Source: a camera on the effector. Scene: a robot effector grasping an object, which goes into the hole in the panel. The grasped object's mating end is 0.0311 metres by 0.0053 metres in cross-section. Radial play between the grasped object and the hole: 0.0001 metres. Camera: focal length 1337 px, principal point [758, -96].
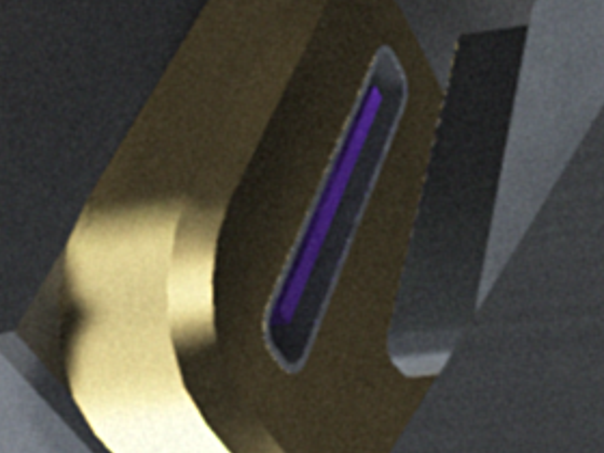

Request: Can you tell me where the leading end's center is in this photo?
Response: [436, 191]
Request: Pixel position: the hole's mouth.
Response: [344, 193]
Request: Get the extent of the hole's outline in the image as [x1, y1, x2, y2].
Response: [269, 53, 402, 363]
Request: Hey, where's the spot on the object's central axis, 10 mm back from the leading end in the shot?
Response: [549, 177]
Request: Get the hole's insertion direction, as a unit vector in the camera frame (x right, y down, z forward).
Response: [-0.97, 0.15, 0.19]
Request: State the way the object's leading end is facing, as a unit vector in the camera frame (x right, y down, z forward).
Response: [-0.97, 0.15, 0.19]
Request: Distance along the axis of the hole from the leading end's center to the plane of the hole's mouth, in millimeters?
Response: 8.8 mm
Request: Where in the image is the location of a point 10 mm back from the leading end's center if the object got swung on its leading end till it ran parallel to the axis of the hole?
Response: [549, 177]
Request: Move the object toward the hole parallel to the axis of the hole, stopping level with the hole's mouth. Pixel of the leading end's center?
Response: [340, 202]
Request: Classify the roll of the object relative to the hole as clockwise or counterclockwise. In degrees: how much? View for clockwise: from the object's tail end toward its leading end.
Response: 9.1 degrees counterclockwise
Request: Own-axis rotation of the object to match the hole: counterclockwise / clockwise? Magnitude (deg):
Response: 9.1 degrees clockwise
